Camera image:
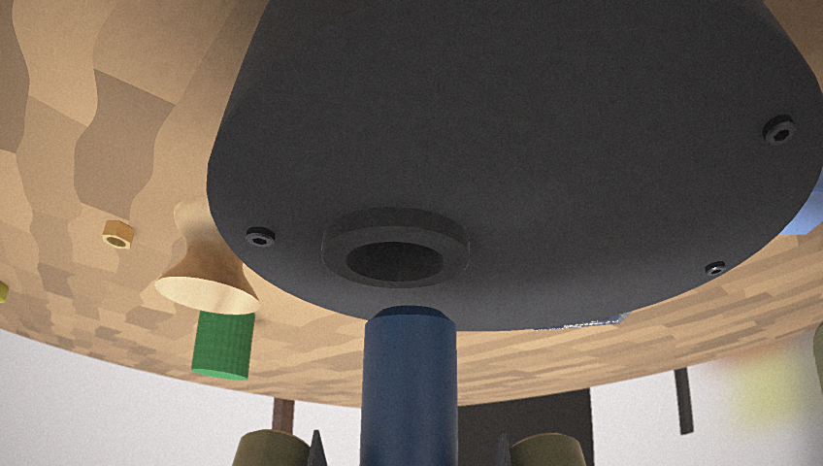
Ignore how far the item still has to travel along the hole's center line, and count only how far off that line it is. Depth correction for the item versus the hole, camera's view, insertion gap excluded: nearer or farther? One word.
nearer

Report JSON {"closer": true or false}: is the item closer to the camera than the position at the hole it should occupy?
{"closer": false}

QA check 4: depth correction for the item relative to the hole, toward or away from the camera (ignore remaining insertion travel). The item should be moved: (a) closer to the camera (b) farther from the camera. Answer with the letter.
a

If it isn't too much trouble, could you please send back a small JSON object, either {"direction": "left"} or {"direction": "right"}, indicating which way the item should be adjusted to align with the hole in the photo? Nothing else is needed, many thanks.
{"direction": "left"}

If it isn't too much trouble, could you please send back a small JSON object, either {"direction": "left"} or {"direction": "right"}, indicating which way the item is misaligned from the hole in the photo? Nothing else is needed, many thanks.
{"direction": "right"}

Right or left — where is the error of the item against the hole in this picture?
Right
